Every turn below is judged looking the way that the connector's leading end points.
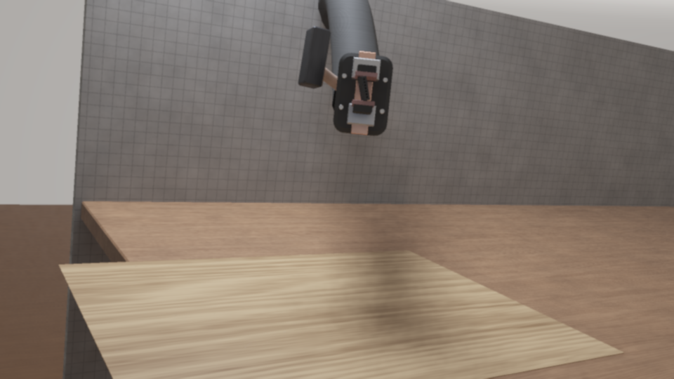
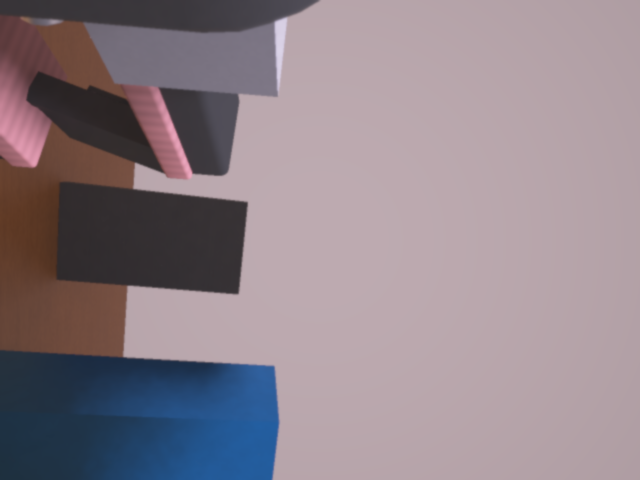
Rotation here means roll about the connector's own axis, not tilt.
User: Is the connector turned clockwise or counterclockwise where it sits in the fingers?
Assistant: Clockwise
